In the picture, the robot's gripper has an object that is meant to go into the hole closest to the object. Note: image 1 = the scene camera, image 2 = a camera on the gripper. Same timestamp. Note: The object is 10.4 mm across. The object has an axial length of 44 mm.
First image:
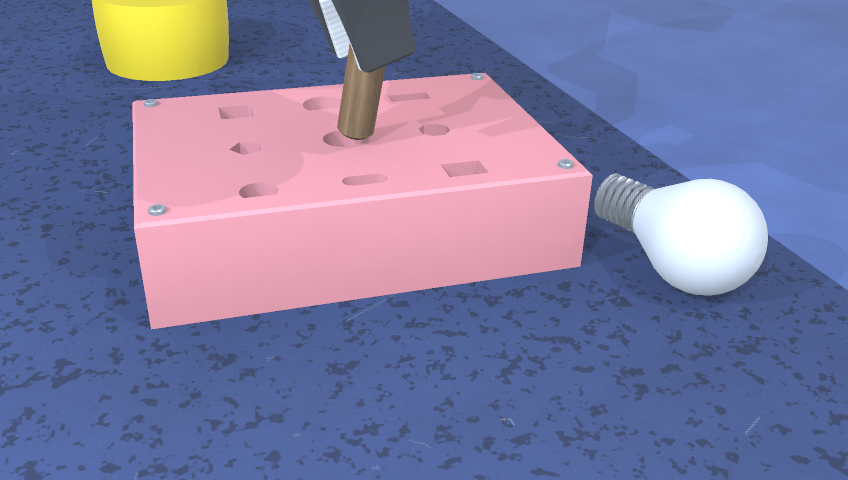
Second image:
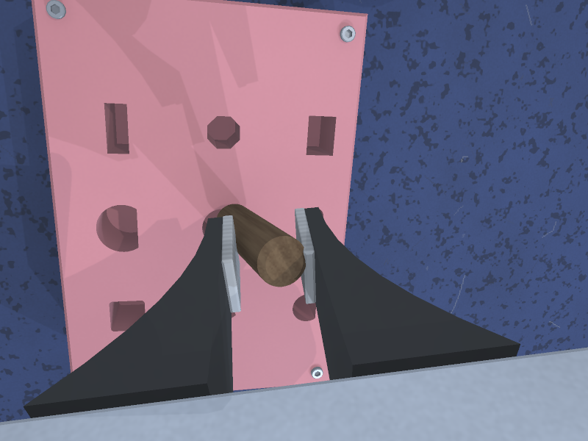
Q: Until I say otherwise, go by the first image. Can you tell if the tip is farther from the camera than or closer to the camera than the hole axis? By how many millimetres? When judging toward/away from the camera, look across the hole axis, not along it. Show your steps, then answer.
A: The first image: tip at x=354, y=132, hole at x=343, y=138
The second image: tip at x=233, y=221, hole at x=222, y=227
Let g be the gap along the axis, d the offset away from the first image's camera, and s the offset to the right in the first image
s ≈ 3.4 mm
In the first image it looks 1.6 mm out along the axis: 0.92 g + 0.4 d = 1.6
In the second image it looks 3.3 mm across the axis (right is positive): -0.93 d + 0.37 s = 3.3
Solving: g = 2.7 mm, d = -2.2 mm
So: closer, 2.2 mm

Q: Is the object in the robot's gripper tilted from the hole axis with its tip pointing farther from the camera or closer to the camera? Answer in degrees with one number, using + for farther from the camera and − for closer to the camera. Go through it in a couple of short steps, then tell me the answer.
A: Tip at x=354, y=132
10 mm back along its center line: x=360, y=101
If it were straight, that would be at x=354, y=99
The difference has a component of 1.6 px closer to the camera
At about 1.32 px/mm, that's 1.6 / 1.32 = 1.2 mm
Its tail end leans asin(1.2 / 10) = 7° that way, so its tip points farther from the camera
So: 7

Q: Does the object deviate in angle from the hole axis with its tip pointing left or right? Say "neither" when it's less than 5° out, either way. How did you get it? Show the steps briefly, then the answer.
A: Tip at x=354, y=132
10 mm back along its center line: x=360, y=101
If it were straight, that would be at x=354, y=99
The difference has a component of 5.7 px right
At about 3.64 px/mm, that's 5.7 / 3.64 = 1.6 mm
Its tail end leans asin(1.6 / 10) = 9° that way, so its tip points left
So: left

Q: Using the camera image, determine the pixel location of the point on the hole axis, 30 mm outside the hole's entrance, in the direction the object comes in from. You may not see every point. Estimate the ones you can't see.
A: x=340, y=34

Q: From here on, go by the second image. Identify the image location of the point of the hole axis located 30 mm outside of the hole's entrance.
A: x=229, y=271

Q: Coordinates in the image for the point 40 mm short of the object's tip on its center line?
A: x=278, y=258

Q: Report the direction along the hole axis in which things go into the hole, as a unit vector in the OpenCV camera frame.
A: [-0.20, -0.32, 0.93]

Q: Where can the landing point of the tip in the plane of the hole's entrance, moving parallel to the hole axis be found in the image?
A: x=232, y=218

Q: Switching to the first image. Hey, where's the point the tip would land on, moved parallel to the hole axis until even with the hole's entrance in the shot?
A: x=355, y=141

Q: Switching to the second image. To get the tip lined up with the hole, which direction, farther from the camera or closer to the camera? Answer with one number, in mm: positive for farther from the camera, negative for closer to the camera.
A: 2.3

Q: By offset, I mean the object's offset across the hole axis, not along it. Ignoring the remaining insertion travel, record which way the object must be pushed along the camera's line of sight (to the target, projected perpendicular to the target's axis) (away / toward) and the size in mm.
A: Away, 2.3 mm
